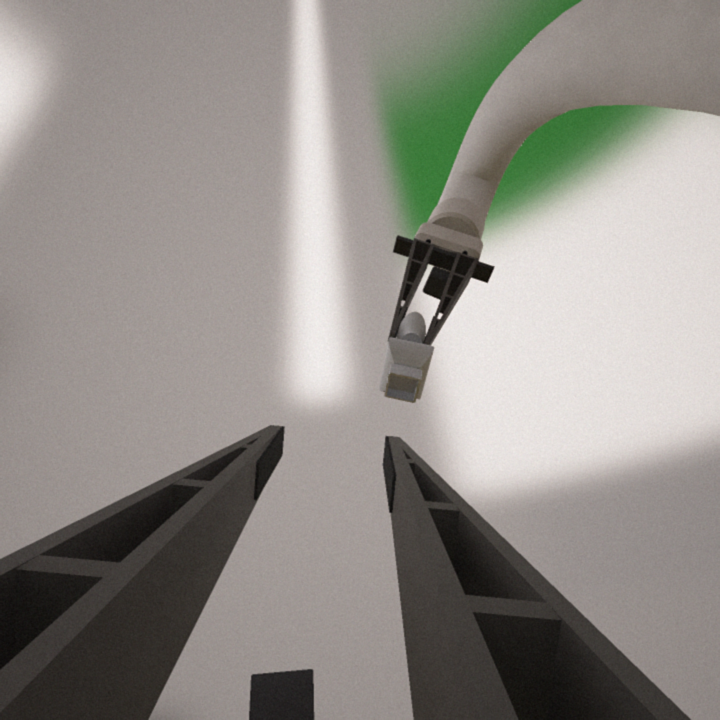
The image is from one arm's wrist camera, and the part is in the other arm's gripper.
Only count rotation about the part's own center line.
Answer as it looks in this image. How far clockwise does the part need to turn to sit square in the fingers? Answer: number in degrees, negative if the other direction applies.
+5
